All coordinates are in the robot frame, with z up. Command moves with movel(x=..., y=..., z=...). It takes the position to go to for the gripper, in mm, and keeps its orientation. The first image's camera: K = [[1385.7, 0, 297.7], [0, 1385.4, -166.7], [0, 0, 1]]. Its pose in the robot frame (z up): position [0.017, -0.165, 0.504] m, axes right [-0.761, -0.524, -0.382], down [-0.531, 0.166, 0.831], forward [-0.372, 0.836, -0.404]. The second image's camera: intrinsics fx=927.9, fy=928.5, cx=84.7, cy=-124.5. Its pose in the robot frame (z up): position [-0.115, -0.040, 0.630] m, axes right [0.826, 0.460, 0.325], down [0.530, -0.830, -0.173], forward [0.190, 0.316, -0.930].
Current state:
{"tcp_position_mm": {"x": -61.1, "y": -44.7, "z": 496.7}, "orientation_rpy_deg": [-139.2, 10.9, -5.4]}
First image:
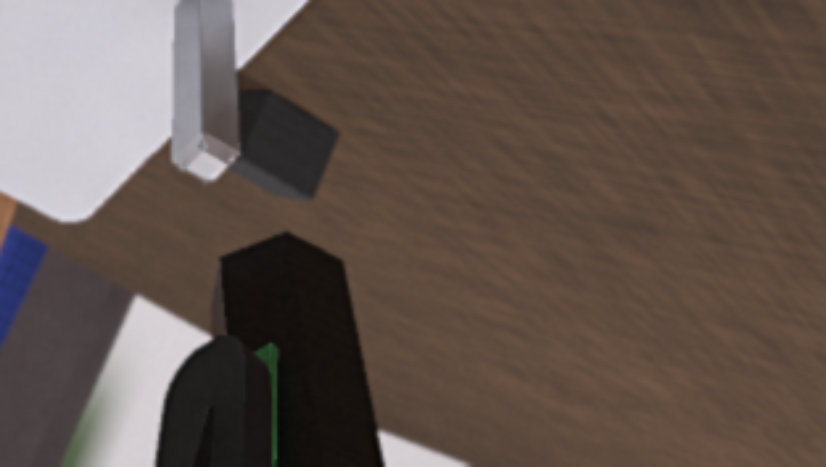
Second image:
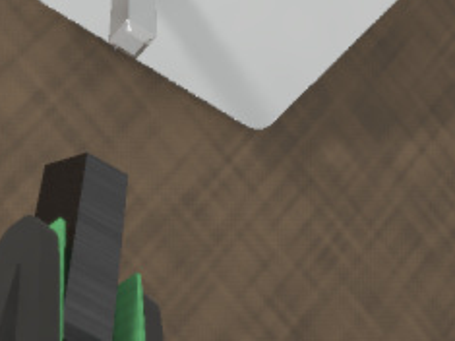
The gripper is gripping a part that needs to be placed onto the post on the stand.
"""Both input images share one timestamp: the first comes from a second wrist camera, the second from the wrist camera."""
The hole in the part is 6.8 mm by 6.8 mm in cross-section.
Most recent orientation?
[-139.2, 10.9, -5.4]

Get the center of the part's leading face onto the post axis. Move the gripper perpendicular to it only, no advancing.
movel(x=-60.5, y=-36.7, z=503.9)
